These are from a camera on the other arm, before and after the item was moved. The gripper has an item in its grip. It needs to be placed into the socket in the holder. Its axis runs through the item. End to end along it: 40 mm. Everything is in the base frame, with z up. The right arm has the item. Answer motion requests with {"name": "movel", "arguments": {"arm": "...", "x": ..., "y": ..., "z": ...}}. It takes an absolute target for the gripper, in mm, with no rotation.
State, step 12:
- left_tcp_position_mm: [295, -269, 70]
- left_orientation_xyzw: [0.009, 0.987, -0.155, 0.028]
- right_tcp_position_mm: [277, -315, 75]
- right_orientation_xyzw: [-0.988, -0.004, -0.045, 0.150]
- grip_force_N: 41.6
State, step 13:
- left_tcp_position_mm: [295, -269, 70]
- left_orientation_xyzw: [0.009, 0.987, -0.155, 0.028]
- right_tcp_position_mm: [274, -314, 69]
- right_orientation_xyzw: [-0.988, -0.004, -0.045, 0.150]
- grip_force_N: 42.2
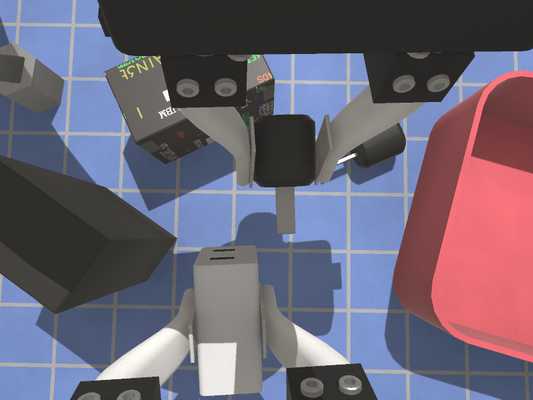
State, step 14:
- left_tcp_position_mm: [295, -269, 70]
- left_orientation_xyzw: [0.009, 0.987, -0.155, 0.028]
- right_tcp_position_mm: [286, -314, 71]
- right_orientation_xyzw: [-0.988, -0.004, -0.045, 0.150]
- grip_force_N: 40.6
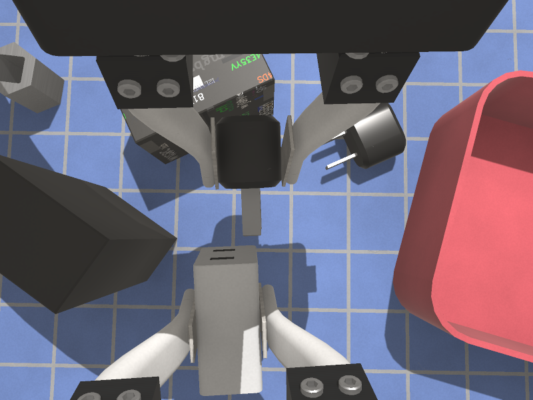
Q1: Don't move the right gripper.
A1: {"name": "movel", "arguments": {"arm": "right", "x": 286, "y": -314, "z": 71}}
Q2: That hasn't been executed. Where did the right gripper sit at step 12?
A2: [277, -315, 75]
